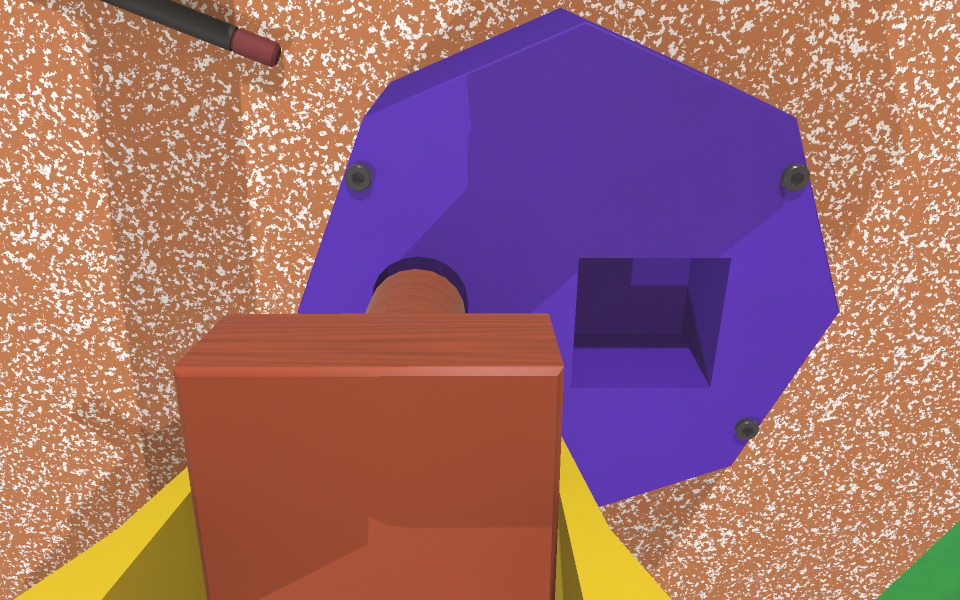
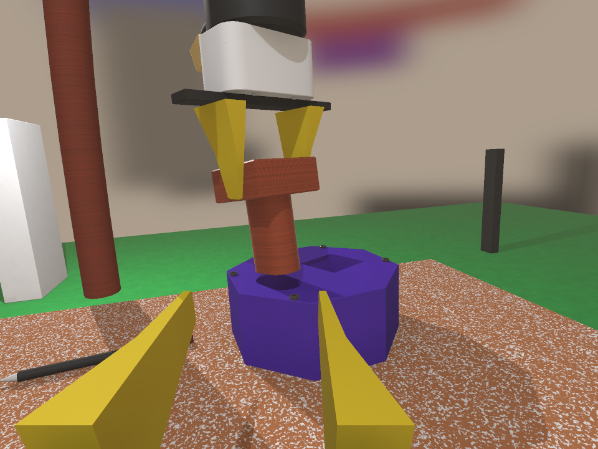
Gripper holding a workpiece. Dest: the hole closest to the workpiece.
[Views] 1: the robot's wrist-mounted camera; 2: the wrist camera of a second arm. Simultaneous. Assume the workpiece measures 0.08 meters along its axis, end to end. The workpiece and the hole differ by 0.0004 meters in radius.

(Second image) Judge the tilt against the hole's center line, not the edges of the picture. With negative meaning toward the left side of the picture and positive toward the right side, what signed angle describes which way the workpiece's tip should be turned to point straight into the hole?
-4°

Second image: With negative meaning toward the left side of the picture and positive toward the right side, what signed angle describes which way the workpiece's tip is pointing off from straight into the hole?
+4°

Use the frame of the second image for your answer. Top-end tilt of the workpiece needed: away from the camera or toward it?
The top end needs tilting 6° toward the camera.

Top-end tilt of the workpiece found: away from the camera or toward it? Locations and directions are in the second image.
The top end is tilted 6° away from the camera.
